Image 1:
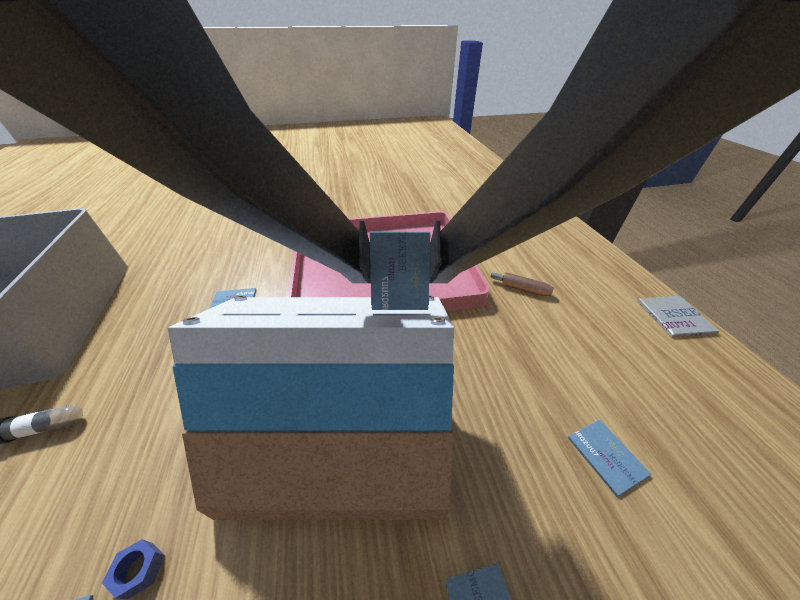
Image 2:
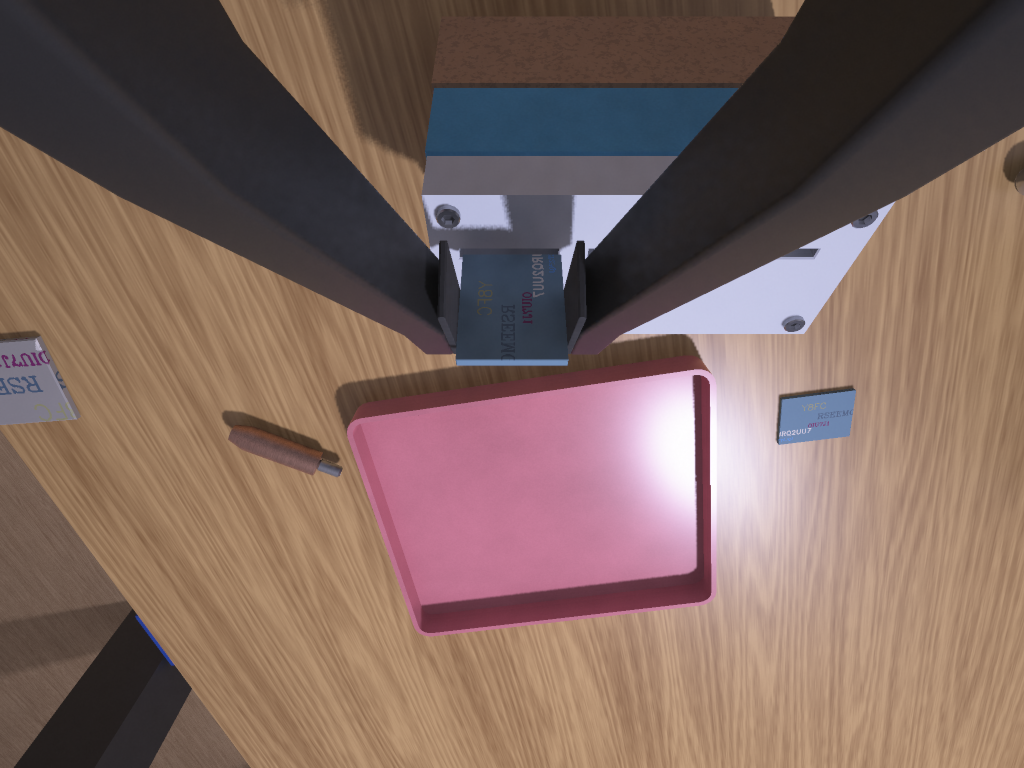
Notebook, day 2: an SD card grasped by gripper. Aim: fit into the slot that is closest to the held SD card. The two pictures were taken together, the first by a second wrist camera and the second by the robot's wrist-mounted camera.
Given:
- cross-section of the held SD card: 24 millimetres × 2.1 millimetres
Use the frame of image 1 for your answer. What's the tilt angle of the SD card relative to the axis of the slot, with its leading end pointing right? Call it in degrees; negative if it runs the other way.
0
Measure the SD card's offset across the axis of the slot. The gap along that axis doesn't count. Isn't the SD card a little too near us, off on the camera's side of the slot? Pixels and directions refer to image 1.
Yes
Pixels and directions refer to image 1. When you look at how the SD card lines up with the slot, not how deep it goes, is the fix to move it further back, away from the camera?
Yes
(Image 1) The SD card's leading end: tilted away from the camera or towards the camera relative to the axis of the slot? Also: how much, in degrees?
0°
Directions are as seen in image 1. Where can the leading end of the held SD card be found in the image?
[399, 309]
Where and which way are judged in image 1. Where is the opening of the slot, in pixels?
[401, 314]
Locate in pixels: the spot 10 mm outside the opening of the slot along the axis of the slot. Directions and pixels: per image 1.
[401, 291]
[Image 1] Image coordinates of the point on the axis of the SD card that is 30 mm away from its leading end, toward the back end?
[399, 236]
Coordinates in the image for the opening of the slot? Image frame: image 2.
[508, 253]
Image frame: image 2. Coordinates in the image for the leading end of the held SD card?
[512, 257]
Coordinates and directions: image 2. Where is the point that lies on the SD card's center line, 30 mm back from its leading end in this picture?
[512, 355]
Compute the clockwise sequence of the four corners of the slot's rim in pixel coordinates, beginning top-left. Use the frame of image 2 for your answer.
[458, 249], [559, 249], [558, 258], [459, 258]
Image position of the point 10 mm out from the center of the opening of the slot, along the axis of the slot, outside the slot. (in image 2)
[508, 283]
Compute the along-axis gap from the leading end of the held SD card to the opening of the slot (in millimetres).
2.6 mm
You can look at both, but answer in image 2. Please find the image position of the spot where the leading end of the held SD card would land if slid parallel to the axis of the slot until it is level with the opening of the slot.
[512, 249]
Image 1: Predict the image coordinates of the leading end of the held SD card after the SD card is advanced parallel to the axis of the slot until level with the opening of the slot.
[399, 315]
